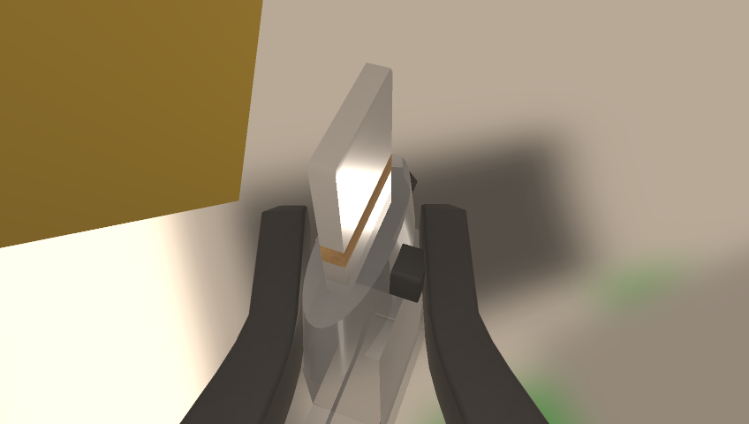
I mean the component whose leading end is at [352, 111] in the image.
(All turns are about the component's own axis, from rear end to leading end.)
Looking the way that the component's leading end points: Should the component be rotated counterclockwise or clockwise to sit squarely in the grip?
clockwise
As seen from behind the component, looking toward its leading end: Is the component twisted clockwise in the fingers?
no
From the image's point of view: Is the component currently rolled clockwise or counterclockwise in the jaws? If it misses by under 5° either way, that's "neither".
clockwise
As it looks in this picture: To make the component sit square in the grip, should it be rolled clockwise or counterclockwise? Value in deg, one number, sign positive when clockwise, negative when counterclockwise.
-21.1
